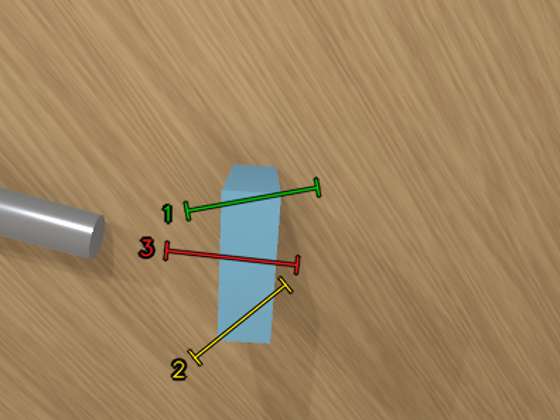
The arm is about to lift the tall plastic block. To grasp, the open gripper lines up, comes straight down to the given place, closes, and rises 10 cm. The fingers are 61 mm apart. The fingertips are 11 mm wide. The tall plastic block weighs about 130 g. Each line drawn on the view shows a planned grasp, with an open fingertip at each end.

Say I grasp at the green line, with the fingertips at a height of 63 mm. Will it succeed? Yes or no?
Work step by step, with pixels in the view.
Open fingertips: (187, 211) and (317, 187)
Way in: clear.
The fingers overlap it by 25 mm from their tips.
Width at the pads: 26 mm
Once gripped, the pads press on it about 5° from head-on.
Weight: about 130 g
Center of mass: (250, 243), 27 mm horizontally from the middle of where it's gripped
The pads can hold that.
Answer: Yes
